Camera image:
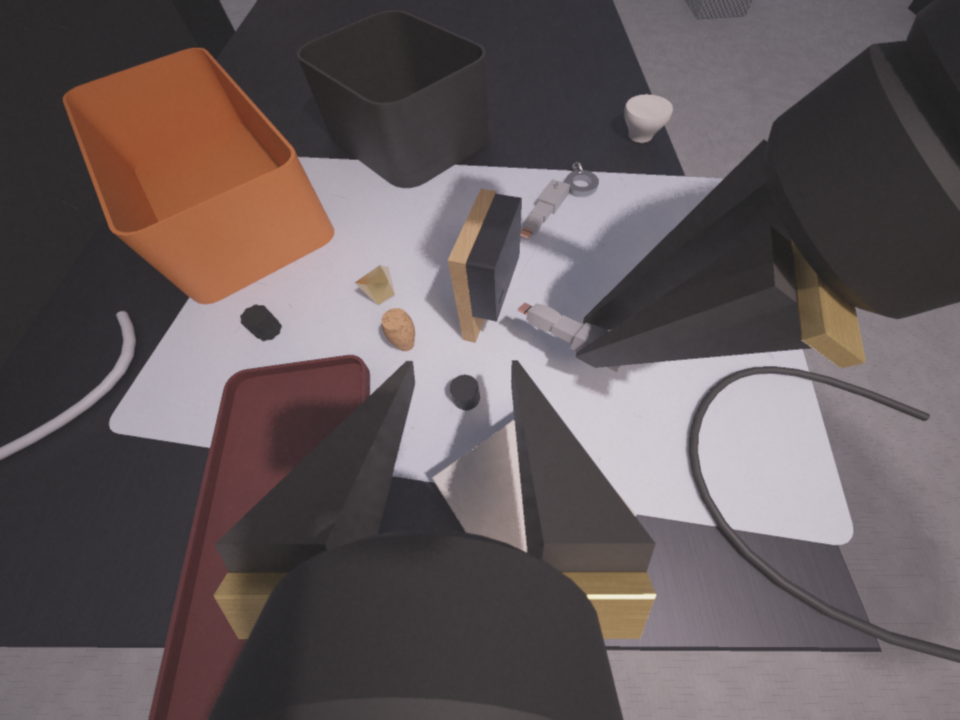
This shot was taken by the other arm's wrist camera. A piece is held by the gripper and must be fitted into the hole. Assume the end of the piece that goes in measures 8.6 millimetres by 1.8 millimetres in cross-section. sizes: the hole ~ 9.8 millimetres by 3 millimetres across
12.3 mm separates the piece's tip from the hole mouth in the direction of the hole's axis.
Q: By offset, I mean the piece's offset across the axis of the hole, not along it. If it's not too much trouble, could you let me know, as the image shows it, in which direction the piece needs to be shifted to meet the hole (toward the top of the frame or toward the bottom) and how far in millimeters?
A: Toward the top of the frame, 3.6 mm
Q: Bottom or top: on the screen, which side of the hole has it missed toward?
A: bottom
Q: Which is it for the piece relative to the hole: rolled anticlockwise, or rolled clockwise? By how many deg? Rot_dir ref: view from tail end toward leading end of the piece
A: Unclear from this view: probably between 44° clockwise and 10° clockwise. A closer look or another angle would help.
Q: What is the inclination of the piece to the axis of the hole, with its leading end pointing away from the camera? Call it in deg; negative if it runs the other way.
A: 13
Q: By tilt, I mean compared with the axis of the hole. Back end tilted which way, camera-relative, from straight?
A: Toward the camera.
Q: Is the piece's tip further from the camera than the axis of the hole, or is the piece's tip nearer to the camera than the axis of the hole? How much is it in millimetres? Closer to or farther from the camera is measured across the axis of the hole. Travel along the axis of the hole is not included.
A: Hard to tell from this view: probably between 4.0 mm nearer and 11.0 mm further. A closer look or another angle would help.
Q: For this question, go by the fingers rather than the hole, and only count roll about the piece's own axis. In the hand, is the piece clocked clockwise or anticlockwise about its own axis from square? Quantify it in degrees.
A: Can't tell exactly from this view: probably between 31° clockwise and 3° anticlockwise. I'd look again from closer, or from another side.
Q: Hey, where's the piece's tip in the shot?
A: (520, 306)
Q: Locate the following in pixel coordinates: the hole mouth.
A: (501, 296)
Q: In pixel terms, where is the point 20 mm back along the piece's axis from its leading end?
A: (549, 320)
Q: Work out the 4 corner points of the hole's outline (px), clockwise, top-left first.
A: (503, 288), (503, 291), (499, 304), (499, 300)
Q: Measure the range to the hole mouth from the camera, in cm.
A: 22.9 cm
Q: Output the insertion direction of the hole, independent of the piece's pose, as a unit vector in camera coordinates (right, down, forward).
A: [-0.96, -0.23, 0.18]
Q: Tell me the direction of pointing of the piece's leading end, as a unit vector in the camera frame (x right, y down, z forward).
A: [-0.82, -0.47, 0.34]
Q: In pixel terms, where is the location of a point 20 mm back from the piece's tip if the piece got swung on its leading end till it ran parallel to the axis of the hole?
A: (553, 313)
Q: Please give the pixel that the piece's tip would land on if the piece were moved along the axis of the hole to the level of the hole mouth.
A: (501, 302)
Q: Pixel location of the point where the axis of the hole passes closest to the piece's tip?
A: (521, 300)
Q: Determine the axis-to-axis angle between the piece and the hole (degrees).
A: 18
